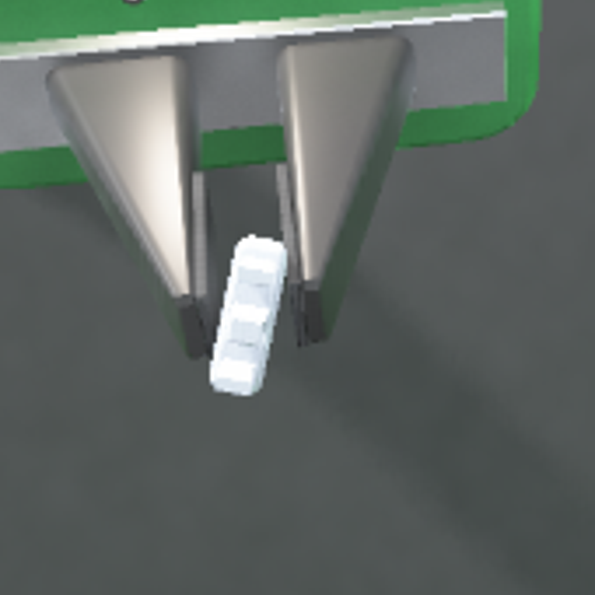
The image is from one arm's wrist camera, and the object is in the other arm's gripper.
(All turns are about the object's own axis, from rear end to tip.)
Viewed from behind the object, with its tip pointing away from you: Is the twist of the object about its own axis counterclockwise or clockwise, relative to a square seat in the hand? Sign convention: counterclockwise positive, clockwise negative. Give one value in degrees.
19.5
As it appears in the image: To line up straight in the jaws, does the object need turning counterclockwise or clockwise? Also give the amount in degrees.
counterclockwise, 19.5°
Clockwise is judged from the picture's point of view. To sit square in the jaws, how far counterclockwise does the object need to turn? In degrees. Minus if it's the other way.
19.5
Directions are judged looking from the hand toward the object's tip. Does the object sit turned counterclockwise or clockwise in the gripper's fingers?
counterclockwise
